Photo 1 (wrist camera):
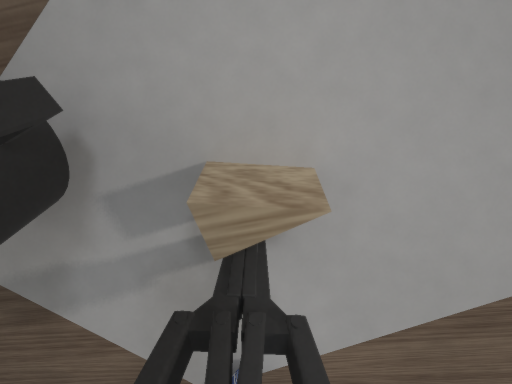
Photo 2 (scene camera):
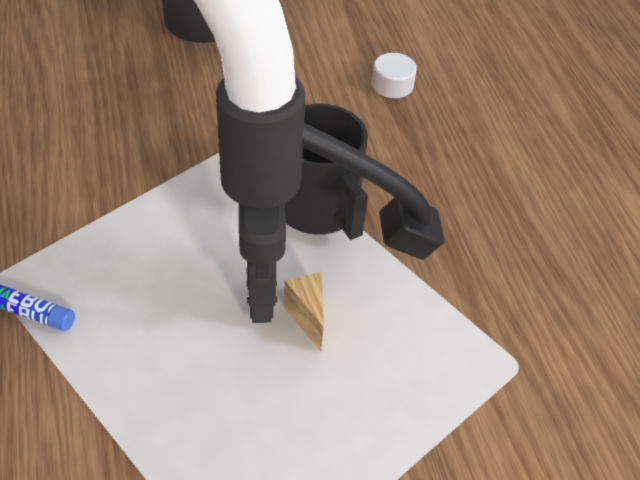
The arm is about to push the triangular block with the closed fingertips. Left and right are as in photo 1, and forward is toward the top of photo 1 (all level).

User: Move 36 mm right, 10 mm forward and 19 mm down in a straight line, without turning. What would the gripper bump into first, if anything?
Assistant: The table
